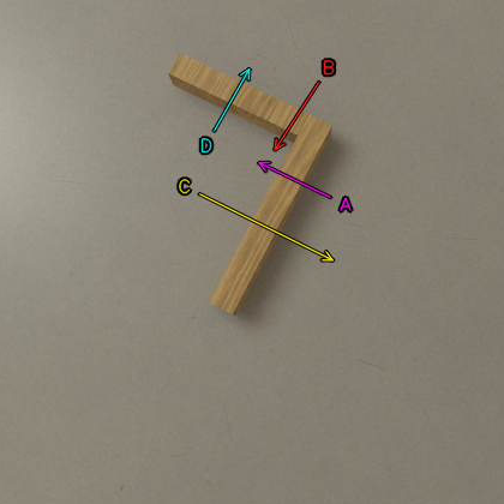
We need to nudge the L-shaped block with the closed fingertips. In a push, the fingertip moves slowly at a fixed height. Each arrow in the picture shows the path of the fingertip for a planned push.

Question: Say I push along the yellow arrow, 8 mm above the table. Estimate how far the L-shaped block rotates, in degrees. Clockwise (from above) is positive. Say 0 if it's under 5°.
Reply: -35
